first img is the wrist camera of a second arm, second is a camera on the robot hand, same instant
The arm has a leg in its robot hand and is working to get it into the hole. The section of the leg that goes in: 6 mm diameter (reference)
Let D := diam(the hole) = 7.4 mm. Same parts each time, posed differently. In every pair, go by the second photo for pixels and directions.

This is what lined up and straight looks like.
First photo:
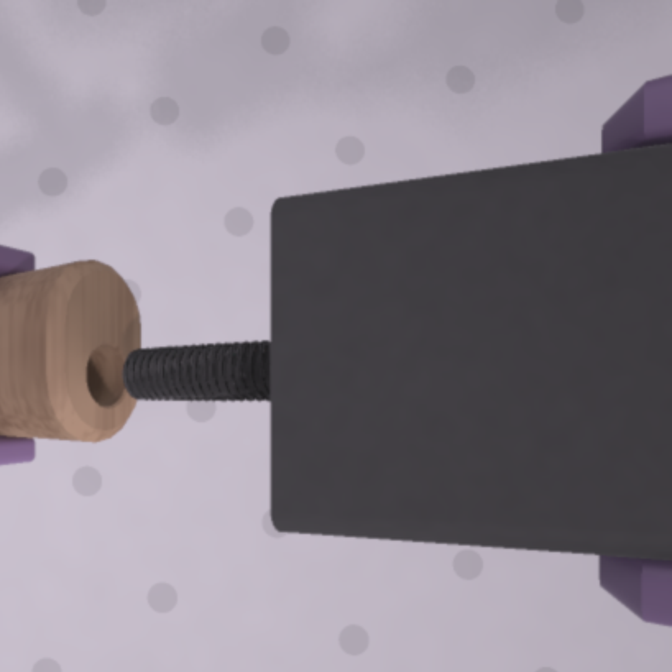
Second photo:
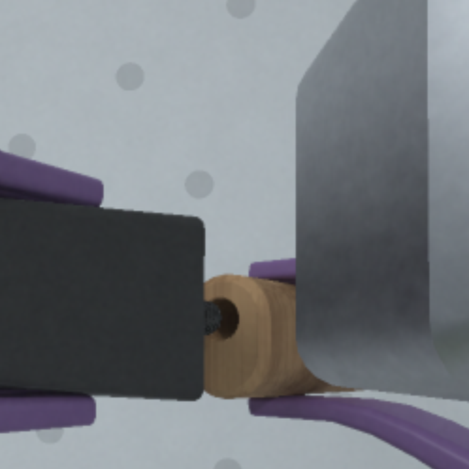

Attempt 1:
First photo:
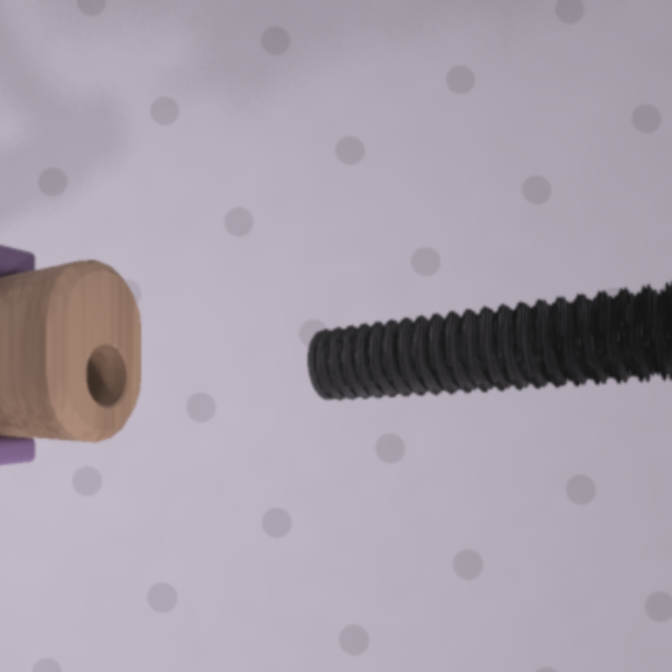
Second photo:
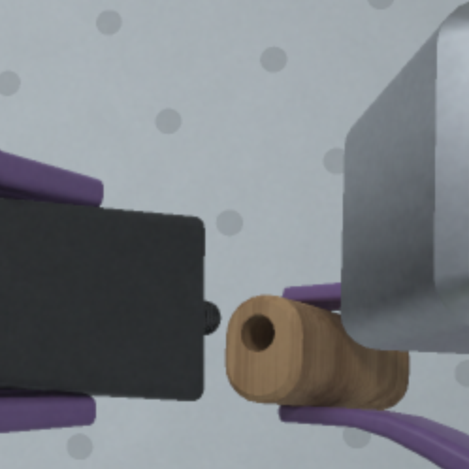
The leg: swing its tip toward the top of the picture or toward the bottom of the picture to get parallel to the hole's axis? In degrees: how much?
4° down

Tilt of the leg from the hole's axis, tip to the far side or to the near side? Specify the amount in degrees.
2° to the far side
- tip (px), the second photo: [206, 318]
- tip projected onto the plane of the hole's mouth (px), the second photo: [279, 333]

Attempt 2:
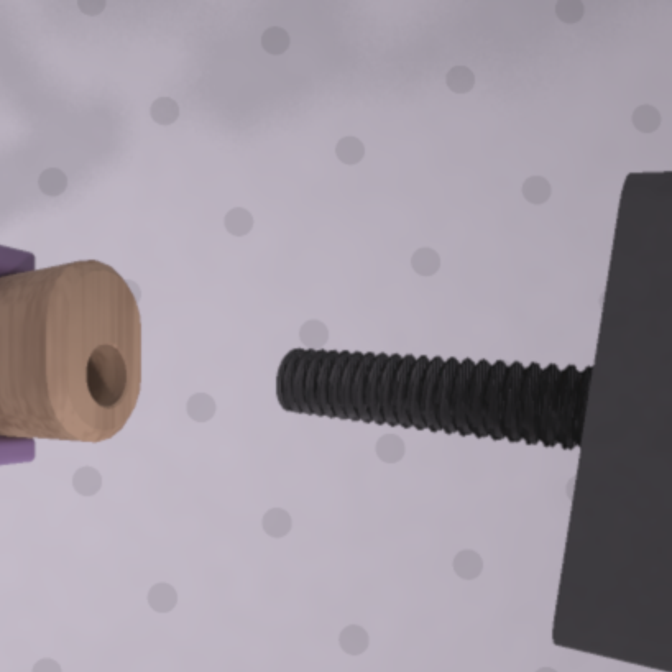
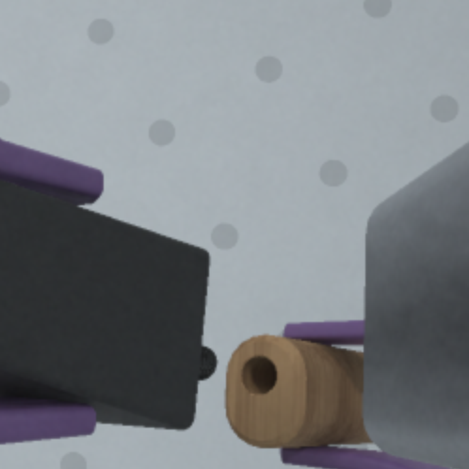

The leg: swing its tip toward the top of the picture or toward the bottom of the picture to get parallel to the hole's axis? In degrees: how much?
7° up

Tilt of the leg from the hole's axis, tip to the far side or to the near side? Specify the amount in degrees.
0°
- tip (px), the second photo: [202, 363]
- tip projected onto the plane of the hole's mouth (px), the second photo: [264, 370]

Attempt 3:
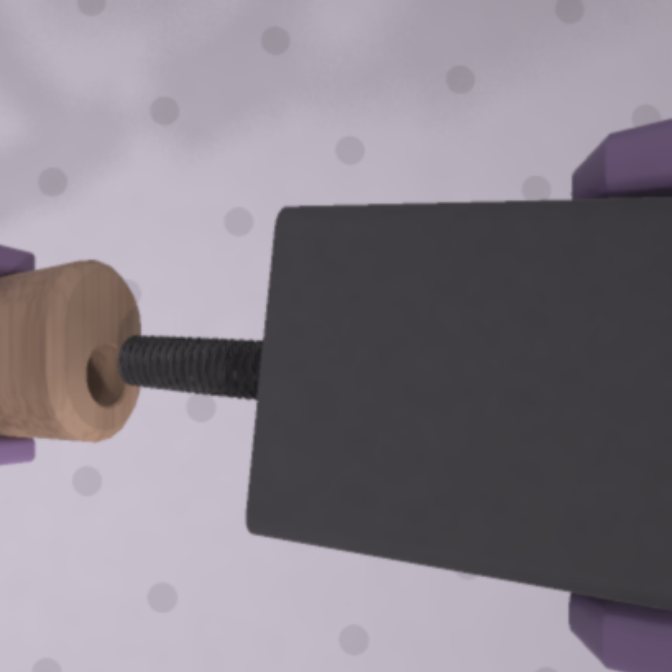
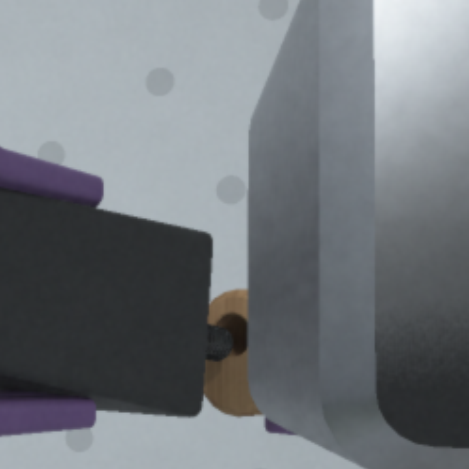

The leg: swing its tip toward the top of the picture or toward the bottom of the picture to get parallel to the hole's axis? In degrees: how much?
6° up

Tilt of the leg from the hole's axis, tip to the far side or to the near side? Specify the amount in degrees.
0°
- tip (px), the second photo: [218, 344]
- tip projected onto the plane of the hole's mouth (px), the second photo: [229, 344]

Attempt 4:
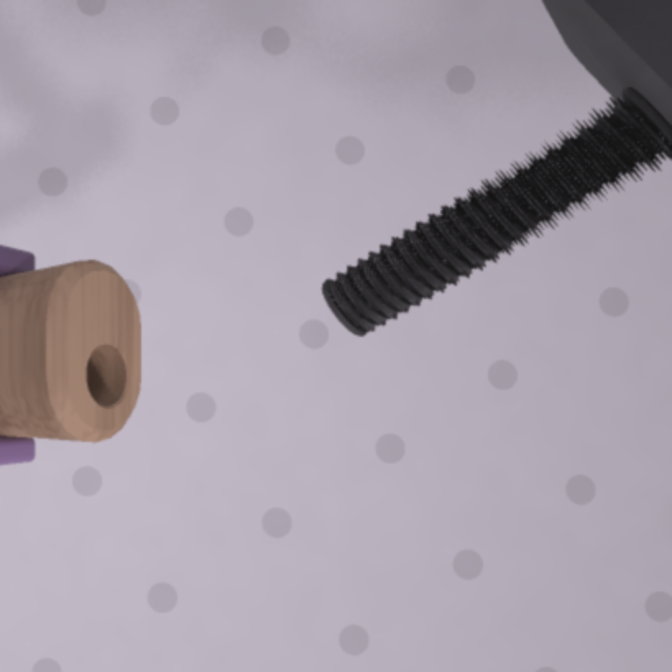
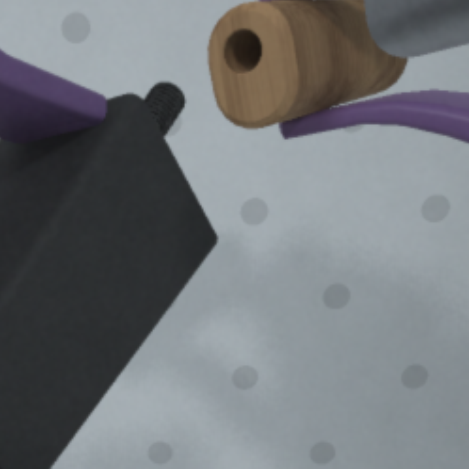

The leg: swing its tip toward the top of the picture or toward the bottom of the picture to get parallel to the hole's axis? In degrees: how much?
29° down
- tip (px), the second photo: [168, 97]
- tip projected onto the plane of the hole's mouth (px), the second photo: [245, 81]

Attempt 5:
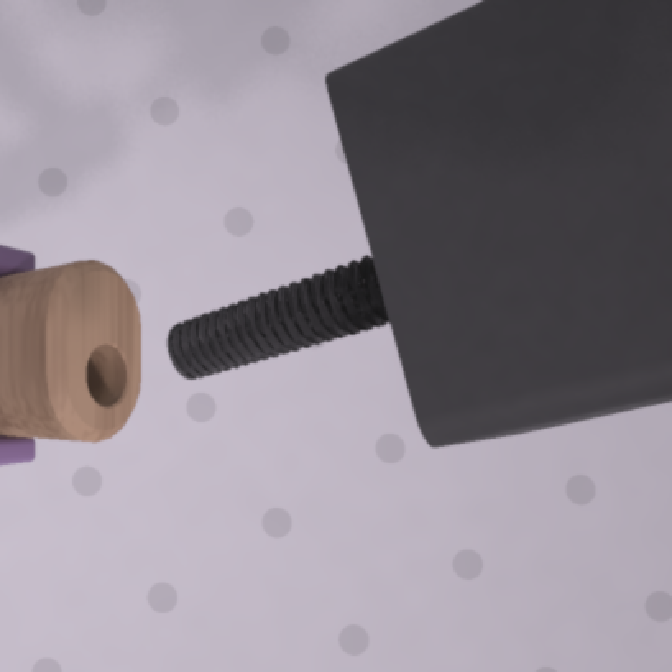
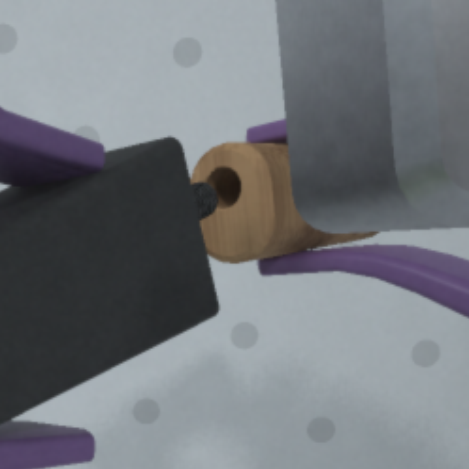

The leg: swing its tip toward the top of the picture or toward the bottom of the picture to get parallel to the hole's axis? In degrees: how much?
13° down
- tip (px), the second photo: [202, 198]
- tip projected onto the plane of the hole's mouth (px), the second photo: [240, 196]
